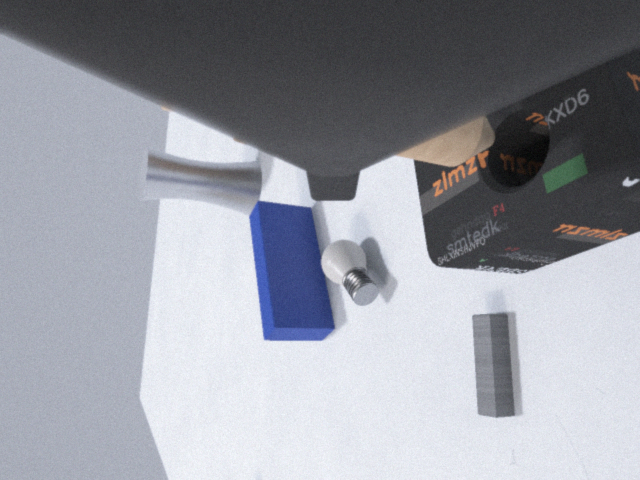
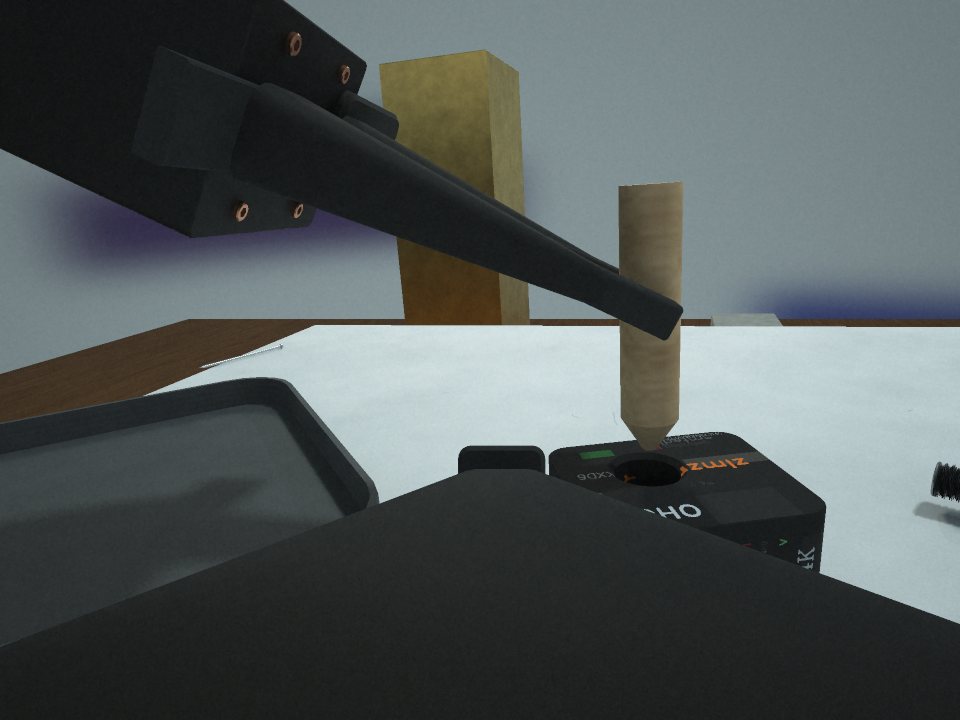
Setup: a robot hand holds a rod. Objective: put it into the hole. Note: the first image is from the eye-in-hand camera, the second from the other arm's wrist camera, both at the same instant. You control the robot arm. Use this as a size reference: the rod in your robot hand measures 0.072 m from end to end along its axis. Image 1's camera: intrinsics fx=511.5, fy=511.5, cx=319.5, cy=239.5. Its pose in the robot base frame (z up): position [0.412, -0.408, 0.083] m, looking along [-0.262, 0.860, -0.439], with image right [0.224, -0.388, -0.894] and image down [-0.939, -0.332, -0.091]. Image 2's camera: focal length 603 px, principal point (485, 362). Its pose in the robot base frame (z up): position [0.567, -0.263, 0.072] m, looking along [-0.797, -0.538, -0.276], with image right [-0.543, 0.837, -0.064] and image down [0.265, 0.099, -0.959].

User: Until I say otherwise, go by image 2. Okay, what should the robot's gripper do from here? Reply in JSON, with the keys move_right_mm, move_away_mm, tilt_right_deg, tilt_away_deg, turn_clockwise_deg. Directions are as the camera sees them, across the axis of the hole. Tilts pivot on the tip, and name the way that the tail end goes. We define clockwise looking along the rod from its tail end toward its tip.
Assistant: {"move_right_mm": -0.5, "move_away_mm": 0.9, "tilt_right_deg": 0, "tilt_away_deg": 0, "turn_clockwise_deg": 0}
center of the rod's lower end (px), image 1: (488, 138)
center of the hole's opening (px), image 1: (511, 147)
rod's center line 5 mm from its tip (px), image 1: (472, 134)
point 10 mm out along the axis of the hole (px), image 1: (479, 140)
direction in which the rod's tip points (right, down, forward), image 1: [0.89, 0.09, 0.44]
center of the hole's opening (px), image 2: (647, 468)
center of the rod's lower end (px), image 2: (649, 447)
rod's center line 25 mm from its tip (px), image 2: (649, 363)
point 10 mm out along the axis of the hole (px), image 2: (647, 436)
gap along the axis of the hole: 7 mm
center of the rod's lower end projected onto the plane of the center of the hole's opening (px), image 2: (649, 469)
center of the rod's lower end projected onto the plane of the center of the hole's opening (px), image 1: (510, 144)
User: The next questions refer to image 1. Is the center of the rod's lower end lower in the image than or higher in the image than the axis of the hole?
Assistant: higher
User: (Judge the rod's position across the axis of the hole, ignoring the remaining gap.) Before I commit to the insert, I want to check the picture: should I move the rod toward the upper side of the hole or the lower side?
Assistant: Move it toward the lower side in the picture.
